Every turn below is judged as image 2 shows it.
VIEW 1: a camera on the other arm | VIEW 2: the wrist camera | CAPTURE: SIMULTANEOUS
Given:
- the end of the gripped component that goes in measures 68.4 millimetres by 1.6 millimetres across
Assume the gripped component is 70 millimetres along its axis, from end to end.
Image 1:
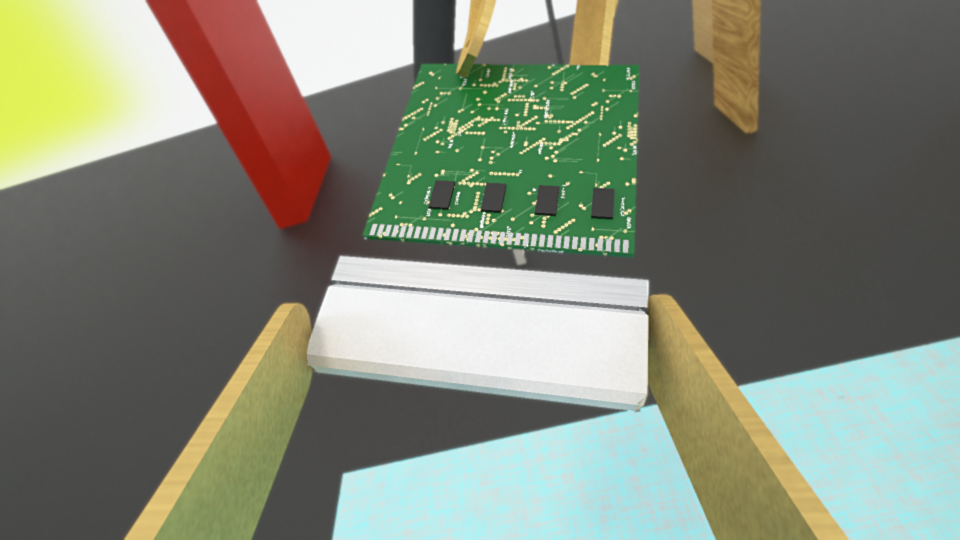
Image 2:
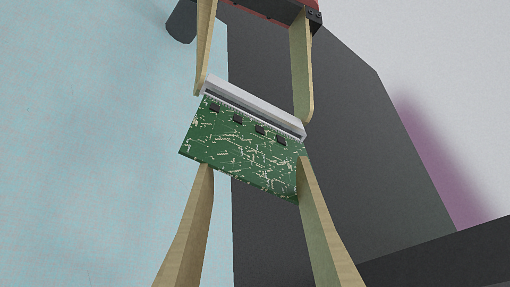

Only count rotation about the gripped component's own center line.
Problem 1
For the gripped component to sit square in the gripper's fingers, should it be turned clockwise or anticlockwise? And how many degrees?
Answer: anticlockwise, 29°

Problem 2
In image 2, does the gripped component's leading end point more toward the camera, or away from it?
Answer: away

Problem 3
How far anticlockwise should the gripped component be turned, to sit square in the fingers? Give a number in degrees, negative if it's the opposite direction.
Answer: 29

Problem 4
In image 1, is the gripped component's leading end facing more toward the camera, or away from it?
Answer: toward
